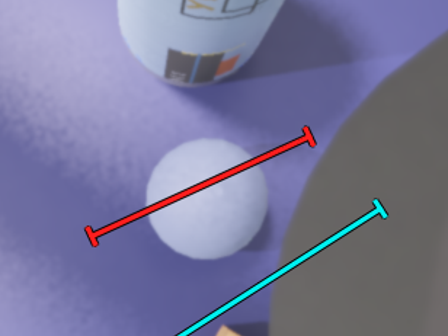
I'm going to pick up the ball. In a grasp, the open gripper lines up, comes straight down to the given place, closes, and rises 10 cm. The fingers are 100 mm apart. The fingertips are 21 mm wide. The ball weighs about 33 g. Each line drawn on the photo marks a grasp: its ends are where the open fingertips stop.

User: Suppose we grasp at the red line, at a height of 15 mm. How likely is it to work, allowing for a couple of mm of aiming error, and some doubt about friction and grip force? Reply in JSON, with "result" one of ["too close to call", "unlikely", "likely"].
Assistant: {"result": "likely"}
